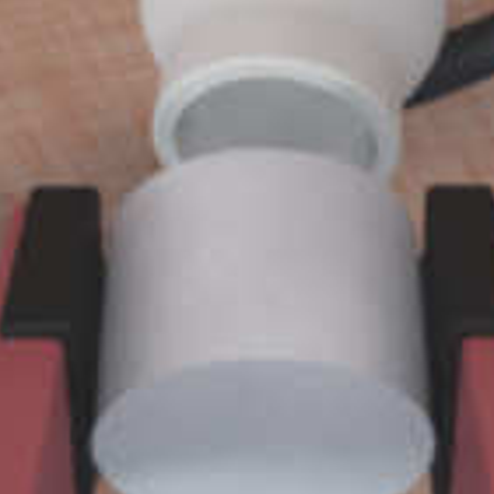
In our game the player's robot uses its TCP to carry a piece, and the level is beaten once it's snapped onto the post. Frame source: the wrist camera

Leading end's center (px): (263, 247)
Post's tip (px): (275, 146)
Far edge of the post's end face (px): (266, 219)
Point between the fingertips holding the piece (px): (263, 281)
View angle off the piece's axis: 53°
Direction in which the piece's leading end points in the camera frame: [-0.01, -0.77, 0.64]
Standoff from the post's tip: 12.3 mm
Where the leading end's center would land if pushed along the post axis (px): (273, 163)
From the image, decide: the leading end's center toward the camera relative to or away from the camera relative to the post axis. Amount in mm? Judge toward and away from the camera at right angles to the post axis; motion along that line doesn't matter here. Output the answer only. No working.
Away, 3.2 mm
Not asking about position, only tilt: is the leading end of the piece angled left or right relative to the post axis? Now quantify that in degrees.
Left, 6°
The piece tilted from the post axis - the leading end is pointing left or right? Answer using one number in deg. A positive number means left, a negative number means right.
6
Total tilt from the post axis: 6°
